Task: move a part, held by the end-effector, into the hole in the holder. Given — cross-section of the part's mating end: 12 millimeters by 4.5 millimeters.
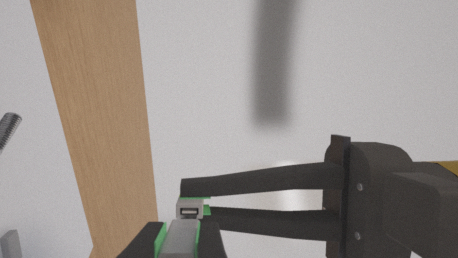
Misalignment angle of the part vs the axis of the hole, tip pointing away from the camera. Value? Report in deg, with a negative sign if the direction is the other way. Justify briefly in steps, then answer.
Tip at (187, 218)
30 mm back along its center line: (181, 242)
If it were straight, that would be at (181, 247)
The difference has a component of 4.3 px toward the camera
At about 1.99 px/mm, that's 4.3 / 1.99 = 2.2 mm
Its rear end leans asin(2.2 / 30) = 4° that way, so its tip points away from the camera
So: +4
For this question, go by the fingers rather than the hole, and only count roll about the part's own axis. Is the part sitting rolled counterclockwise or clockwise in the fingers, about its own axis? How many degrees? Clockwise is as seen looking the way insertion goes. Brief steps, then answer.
Across its tip, its midline runs from (178, 218) to (197, 218)
Square in the fingers, that would run from (178, 218) to (197, 218)
So it's rolled about 0°
So: 0 deg
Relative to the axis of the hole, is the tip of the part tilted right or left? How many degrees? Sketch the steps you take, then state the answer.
Tip at (187, 218)
30 mm back along its center line: (181, 242)
If it were straight, that would be at (181, 247)
The difference has a component of 1.3 px left
At about 2.04 px/mm, that's 1.3 / 2.04 = 0.6 mm
Its rear end leans asin(0.6 / 30) = 1° that way, so its tip points right
So: right, 1 deg
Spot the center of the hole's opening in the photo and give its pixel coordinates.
(189, 211)
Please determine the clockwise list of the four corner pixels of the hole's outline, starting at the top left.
(179, 207), (198, 207), (198, 214), (179, 214)
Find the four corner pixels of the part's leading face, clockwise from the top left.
(178, 214), (197, 214), (197, 222), (177, 222)
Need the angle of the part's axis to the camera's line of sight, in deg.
22 deg
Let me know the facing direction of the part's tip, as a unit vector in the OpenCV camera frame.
[-0.01, 0.03, 1.00]
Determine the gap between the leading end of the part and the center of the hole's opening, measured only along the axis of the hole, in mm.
10.2 mm
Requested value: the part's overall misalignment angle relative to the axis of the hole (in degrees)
4 deg
